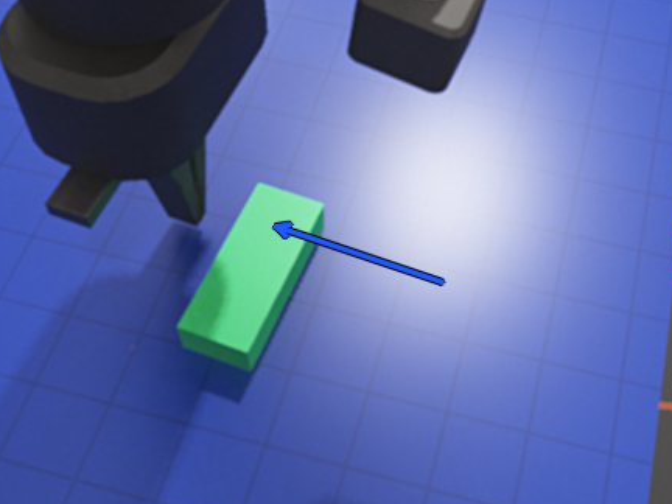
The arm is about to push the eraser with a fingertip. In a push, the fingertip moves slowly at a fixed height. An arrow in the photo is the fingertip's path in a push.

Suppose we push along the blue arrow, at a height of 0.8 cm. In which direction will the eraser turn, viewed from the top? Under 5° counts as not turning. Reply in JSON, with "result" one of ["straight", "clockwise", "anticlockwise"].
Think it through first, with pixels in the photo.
The push goes from [442, 282] to [276, 226].
In the photo, it goes mostly left.
The center of mass is at [255, 273].
The push's line passes above the center of mass.
Pushing left, above the center of mass, turns it counterclockwise.
Answer: {"result": "anticlockwise"}
